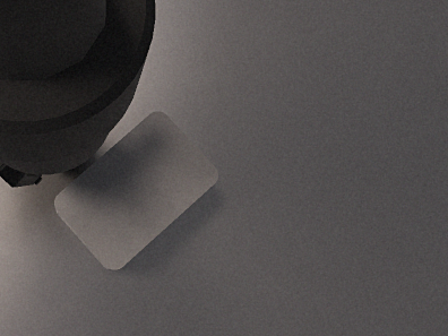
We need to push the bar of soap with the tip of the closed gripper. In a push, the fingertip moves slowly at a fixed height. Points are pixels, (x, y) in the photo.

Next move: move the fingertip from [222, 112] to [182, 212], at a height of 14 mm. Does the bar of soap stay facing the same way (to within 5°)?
No.
